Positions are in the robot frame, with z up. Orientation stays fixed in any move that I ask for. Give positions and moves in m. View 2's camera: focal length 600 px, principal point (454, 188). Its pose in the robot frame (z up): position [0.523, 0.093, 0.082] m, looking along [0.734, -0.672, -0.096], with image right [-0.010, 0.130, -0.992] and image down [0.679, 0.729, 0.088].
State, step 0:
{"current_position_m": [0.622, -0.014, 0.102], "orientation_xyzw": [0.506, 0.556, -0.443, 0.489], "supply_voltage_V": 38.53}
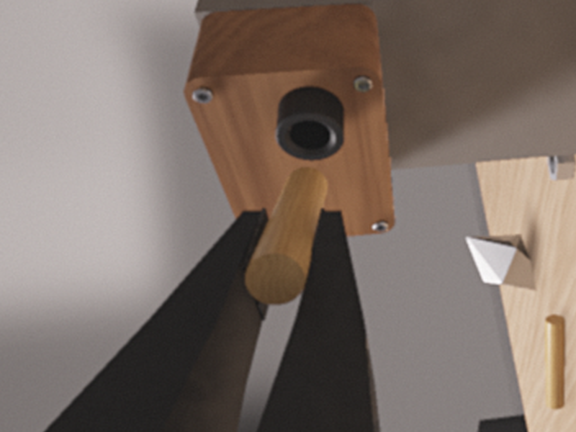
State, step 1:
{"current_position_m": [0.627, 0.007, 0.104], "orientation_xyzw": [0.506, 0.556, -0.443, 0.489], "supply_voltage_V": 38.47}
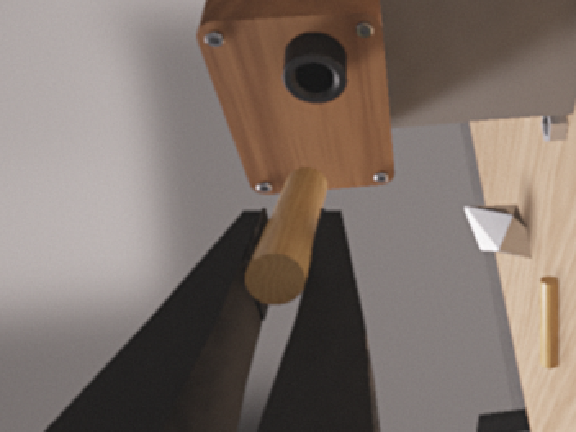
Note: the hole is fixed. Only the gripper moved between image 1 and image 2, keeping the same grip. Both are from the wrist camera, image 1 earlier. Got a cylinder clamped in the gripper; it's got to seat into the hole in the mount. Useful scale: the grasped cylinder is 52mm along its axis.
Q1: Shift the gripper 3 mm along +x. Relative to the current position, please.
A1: [0.003, 0.000, 0.000]
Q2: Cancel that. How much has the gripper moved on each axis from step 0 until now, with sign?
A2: [0.005, 0.021, 0.002]
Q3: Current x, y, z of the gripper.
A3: [0.627, 0.007, 0.104]
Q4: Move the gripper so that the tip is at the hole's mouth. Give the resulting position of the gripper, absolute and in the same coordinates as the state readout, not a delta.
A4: [0.626, -0.036, 0.103]
